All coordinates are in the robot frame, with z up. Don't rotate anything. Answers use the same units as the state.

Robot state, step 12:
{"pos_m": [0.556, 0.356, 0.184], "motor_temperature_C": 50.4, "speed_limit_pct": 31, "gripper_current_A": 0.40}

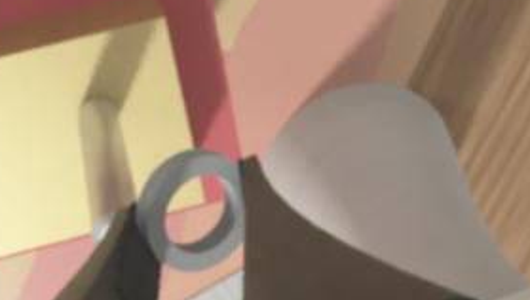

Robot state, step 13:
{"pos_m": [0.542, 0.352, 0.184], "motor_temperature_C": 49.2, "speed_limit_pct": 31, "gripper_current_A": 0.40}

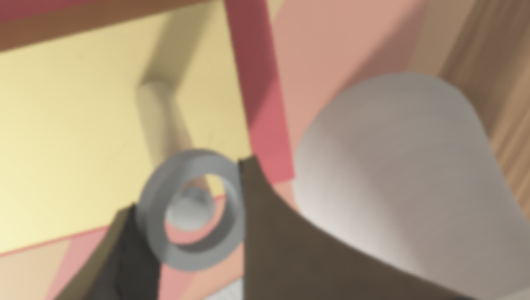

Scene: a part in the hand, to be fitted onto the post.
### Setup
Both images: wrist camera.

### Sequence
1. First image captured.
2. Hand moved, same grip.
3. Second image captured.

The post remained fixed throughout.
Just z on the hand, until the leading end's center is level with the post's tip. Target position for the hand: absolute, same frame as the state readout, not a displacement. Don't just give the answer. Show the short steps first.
Now at [0.542, 0.352, 0.184]
Move by [0.000, 0.000, -0.005]
x: 0.542 + 0.000 = 0.542
y: 0.352 + 0.000 = 0.352
z: 0.184 - 0.005 = 0.179
Answer: [0.542, 0.352, 0.179]
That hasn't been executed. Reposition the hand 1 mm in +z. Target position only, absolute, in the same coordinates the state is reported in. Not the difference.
[0.542, 0.352, 0.185]
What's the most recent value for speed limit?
31%
